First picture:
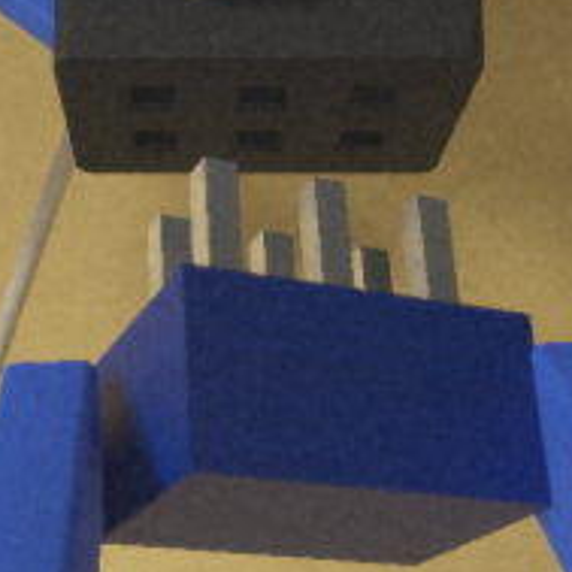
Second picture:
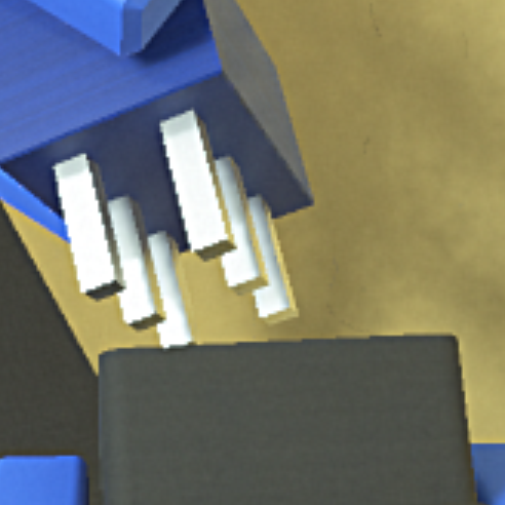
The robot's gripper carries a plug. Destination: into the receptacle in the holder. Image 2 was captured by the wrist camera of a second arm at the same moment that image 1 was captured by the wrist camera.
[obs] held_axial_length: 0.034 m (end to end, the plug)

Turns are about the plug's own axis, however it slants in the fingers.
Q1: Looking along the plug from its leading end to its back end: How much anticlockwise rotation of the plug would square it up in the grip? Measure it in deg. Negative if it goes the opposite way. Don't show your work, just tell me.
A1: -23
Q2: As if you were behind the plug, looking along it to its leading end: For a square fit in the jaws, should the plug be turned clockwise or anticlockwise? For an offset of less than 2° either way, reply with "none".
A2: anticlockwise
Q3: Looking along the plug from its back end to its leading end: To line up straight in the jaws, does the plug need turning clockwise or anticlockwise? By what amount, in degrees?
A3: 23° anticlockwise
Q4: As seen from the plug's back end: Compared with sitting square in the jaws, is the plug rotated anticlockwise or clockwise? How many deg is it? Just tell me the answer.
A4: 23° clockwise
